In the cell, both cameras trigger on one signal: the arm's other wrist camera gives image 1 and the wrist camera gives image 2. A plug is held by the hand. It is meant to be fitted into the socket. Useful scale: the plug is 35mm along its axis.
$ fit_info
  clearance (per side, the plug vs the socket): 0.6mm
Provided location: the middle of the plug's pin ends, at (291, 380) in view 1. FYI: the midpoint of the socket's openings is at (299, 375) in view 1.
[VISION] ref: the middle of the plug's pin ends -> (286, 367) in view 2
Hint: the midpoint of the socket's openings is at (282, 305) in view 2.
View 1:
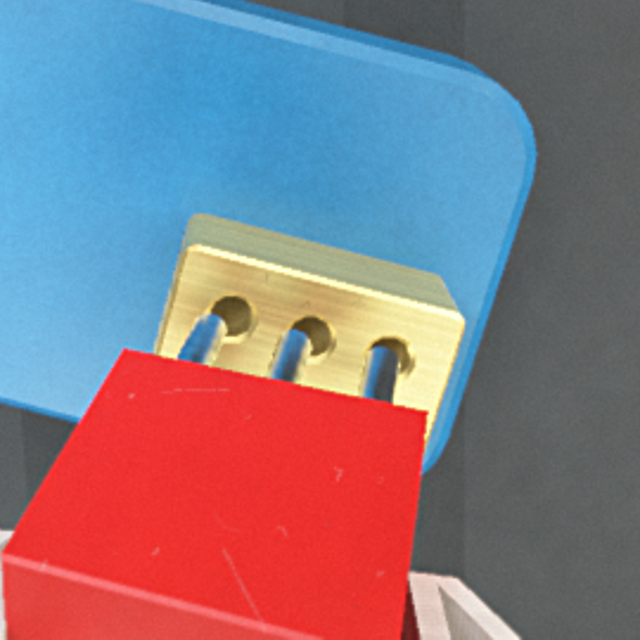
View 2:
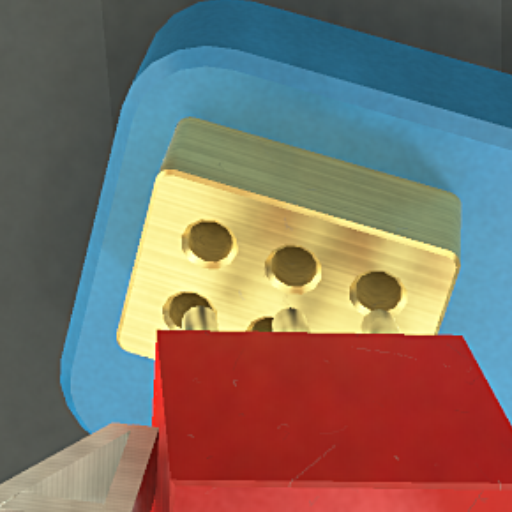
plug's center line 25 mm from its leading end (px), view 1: (223, 588)
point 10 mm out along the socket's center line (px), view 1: (305, 426)
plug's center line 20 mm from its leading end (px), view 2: (319, 485)
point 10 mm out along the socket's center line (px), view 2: (269, 371)
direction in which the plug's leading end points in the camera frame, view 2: [-0.07, -0.14, 0.99]
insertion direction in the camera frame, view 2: [0.17, -0.31, 0.94]
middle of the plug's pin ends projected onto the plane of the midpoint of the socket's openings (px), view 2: (294, 328)
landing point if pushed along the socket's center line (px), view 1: (289, 353)
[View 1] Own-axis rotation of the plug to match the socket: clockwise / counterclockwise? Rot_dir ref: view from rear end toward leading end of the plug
clockwise
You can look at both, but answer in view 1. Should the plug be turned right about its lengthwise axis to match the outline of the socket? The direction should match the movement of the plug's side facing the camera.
yes
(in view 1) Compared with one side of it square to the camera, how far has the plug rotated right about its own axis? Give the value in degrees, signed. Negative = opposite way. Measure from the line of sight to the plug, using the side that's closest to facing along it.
-11
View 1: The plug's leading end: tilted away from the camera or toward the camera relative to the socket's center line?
toward
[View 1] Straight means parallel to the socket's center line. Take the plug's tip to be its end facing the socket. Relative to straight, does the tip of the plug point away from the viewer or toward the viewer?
toward
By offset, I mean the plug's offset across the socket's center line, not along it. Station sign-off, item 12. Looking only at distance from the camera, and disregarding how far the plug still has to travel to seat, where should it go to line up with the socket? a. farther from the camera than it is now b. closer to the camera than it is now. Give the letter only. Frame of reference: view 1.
a
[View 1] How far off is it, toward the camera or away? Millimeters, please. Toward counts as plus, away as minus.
+2.5 mm
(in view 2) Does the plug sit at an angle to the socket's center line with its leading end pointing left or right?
left
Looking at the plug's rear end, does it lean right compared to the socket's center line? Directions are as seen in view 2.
yes
